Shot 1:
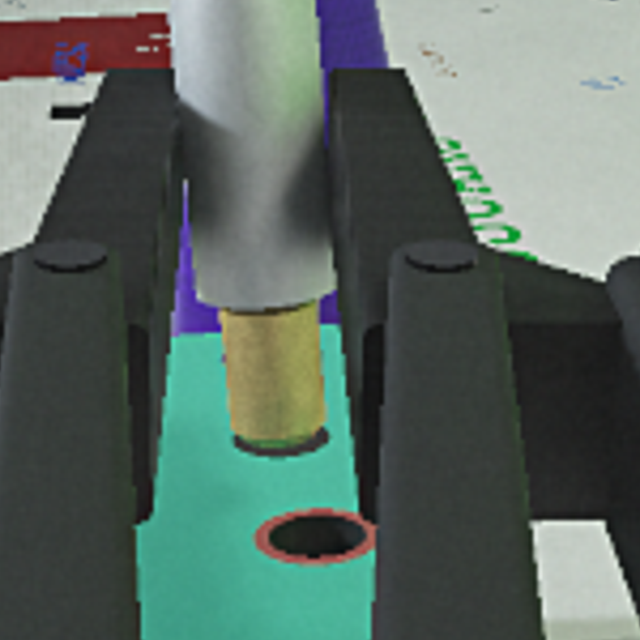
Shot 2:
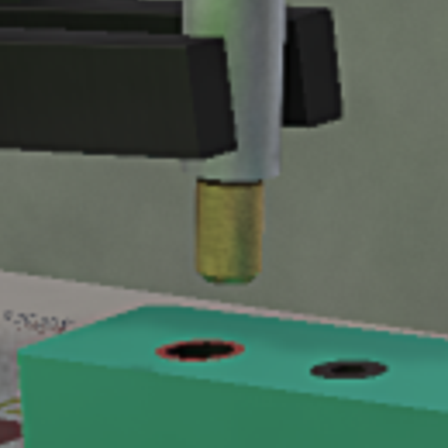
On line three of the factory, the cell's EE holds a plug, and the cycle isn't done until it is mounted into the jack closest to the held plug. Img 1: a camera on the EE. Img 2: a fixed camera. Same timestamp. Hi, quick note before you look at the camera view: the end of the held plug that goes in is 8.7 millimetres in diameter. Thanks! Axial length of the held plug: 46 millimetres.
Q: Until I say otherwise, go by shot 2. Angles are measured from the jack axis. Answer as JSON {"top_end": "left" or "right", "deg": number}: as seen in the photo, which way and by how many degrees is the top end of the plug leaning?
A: {"top_end": "right", "deg": 4}
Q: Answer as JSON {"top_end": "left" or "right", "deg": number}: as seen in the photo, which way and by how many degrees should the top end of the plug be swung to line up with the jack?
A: {"top_end": "left", "deg": 4}
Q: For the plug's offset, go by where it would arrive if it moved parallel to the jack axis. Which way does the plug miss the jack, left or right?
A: right
